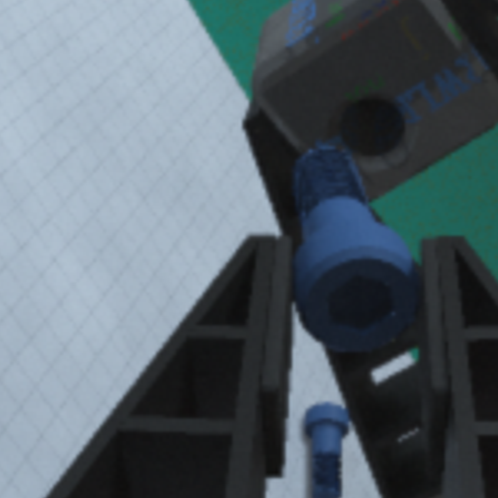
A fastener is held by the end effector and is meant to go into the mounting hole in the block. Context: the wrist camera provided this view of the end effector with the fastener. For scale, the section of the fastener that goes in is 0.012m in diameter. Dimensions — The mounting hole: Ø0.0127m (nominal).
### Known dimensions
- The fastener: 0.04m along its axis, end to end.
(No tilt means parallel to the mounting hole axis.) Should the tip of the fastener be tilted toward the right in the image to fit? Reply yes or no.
yes

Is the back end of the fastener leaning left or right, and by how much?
Right, 9.1°

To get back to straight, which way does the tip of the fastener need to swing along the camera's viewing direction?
Toward the camera

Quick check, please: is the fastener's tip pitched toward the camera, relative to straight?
No

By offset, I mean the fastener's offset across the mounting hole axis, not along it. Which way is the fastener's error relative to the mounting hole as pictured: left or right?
Left

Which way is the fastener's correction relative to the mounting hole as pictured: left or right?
Right
